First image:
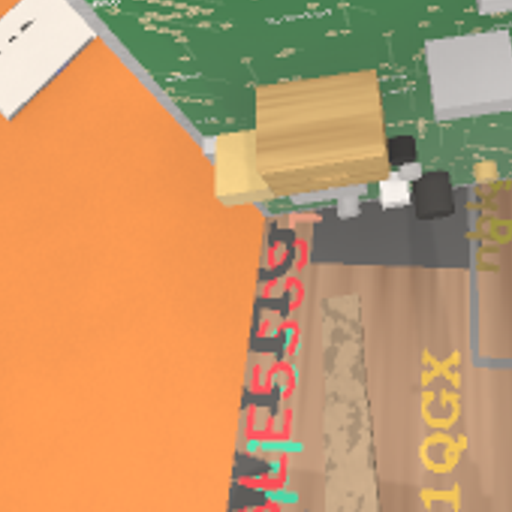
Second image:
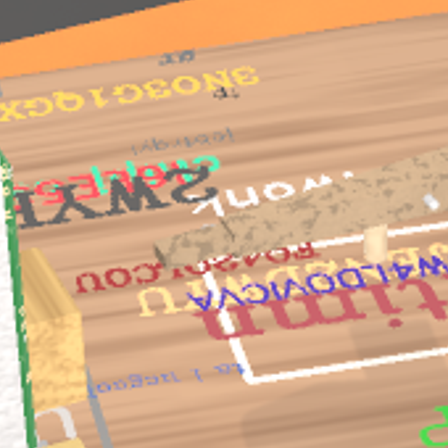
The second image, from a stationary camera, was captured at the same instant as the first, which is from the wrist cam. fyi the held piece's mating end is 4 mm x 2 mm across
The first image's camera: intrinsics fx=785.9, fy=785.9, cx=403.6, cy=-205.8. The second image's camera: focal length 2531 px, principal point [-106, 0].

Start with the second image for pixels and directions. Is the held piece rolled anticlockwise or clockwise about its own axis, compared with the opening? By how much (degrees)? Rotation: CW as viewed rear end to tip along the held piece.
1 degree clockwise
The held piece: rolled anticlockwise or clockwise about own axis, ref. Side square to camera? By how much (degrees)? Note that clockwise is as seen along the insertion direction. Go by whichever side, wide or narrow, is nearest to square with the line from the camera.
Unclear from this view: somewhere between 7 degrees anticlockwise and 45 degrees anticlockwise. A closer look or another angle would help.
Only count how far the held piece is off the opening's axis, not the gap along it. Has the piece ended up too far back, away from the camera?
No
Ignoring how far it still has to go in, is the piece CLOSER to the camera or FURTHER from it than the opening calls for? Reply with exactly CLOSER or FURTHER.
CLOSER
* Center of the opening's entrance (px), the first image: [327, 177]
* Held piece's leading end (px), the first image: [340, 297]
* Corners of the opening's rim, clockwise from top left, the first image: [307, 177], [345, 172], [347, 176], [310, 182]
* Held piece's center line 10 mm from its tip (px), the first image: [347, 417]
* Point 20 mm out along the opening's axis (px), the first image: [341, 382]
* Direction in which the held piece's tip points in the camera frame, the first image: [-0.12, -0.77, 0.63]
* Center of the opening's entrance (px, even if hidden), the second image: [64, 321]
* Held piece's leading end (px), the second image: [159, 256]
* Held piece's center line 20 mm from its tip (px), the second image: [312, 215]
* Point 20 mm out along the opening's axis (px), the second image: [218, 281]
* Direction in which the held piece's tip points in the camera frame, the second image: [-0.95, 0.23, -0.19]
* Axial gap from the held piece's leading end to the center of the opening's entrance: 0.0130 m
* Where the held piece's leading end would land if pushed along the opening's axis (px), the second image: [58, 282]
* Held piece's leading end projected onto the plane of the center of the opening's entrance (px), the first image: [331, 165]
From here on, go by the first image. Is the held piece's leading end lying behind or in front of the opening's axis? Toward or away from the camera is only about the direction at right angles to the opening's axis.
In front
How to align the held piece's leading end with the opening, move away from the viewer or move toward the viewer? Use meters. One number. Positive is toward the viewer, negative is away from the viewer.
-0.0052
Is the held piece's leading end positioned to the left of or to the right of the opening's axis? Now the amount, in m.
0.0005 m right
